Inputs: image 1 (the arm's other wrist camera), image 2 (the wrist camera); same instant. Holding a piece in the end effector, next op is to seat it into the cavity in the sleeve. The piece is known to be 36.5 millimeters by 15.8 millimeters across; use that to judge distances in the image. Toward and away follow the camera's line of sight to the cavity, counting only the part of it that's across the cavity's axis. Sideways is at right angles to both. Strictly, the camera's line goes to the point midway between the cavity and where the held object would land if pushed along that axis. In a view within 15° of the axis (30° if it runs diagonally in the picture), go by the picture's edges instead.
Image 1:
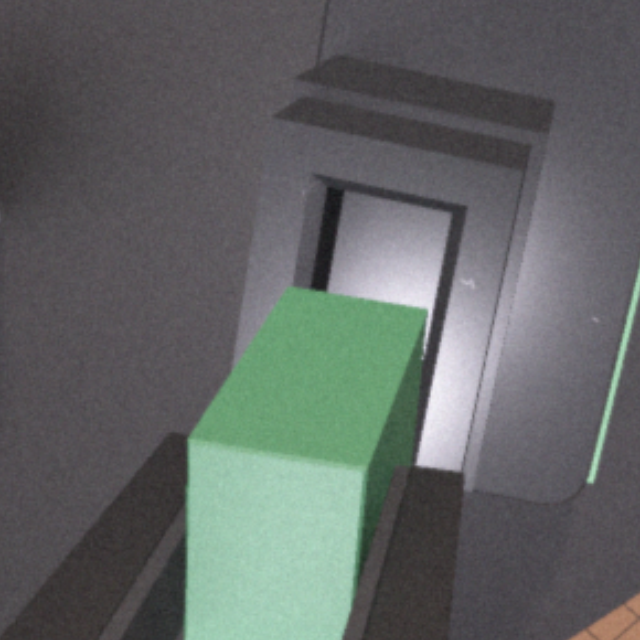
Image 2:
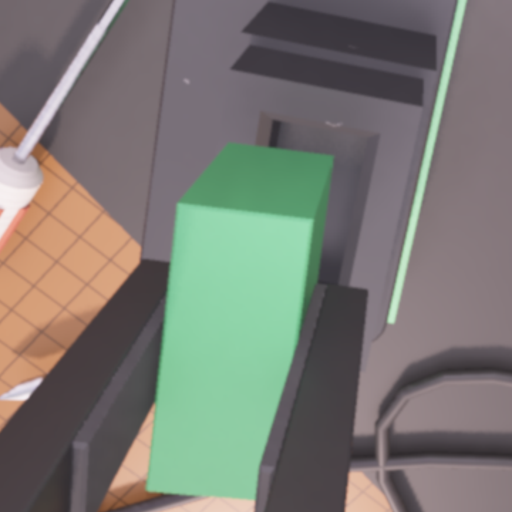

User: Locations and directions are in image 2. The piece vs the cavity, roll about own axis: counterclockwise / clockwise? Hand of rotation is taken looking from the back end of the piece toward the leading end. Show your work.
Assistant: Across its leading end, its midline runs from (215, 257) to (319, 269)
Matched to the cavity, that would run from (216, 254) to (318, 272)
So it's rolled about 3° counterclockwise
Answer: counterclockwise
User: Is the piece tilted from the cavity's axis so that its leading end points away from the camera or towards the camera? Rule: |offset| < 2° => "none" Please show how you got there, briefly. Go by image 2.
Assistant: Leading end at (267, 263)
20 mm back along its center line: (241, 324)
If it were straight, that would be at (237, 343)
The difference has a component of 18.6 px towards the camera
At about 6.68 px/mm, that's 18.6 / 6.68 = 2.8 mm
Its back end leans asin(2.8 / 20) = 8° that way, so its leading end points away from the camera
Answer: away
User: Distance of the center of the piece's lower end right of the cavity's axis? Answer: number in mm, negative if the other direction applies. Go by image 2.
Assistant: -3.4
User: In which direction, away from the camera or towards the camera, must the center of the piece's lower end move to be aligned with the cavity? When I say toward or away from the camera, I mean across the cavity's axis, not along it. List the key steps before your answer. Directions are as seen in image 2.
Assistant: Image 2: leading end at (267, 263), cavity at (301, 229)
Image 1: leading end at (347, 431), cavity at (362, 335)
Let g be the gap along the axis, d the offset away from image 2's camera, and s the offset to the right in image 2
s ≈ -3.4 mm
In image 2 it looks 6.2 mm out along the axis: 0.49 g + 0.87 d + 0.02 s = 6.2
In image 1 it looks 10.5 mm out along the axis: 0.43 g - 0.89 d + 0.14 s = 10.5
Solving: g = 18.7 mm, d = -3.3 mm
Answer: away
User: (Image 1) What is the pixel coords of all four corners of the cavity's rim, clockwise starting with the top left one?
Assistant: (323, 190), (449, 217), (399, 472), (280, 447)
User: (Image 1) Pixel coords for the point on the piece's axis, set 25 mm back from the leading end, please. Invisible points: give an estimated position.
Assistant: (280, 587)
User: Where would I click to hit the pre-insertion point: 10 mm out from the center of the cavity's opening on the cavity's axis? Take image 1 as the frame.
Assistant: (345, 367)
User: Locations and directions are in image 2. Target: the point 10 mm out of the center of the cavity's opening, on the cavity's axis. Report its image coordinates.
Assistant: (291, 258)
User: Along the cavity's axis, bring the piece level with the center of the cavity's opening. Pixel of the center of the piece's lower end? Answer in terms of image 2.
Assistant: (288, 207)
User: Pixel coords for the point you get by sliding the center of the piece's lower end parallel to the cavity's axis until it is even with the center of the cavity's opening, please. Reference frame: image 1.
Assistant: (379, 365)
